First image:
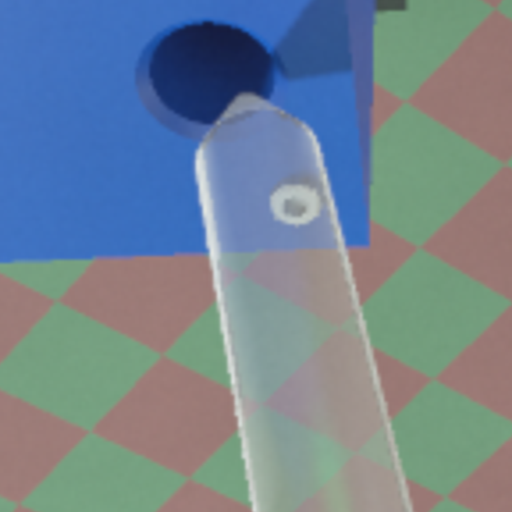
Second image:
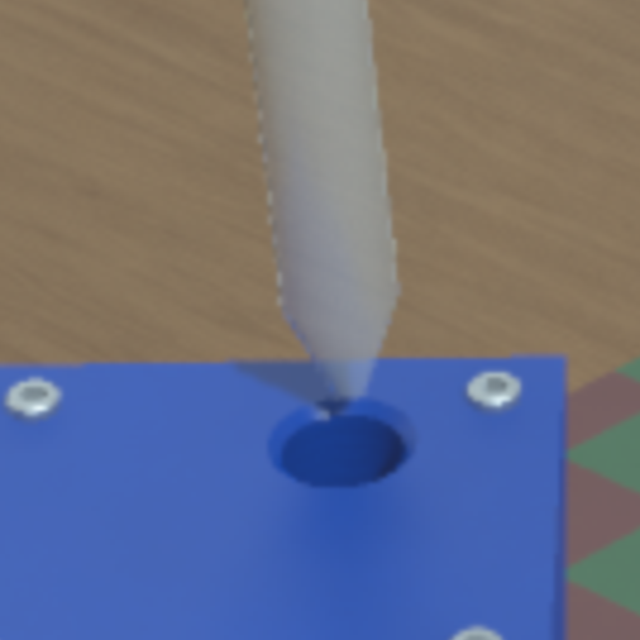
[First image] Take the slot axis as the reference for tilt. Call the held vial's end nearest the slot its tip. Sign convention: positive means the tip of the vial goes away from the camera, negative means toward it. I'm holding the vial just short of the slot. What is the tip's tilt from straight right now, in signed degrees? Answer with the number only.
7
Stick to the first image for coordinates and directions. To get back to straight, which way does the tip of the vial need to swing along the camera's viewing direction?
Toward the camera
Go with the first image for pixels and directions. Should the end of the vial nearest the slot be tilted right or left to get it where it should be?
right
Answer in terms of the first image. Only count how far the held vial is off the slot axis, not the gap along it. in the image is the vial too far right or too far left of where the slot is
too far right
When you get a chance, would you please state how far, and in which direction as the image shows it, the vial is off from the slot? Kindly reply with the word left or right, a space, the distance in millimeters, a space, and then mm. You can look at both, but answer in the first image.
right 2.8 mm
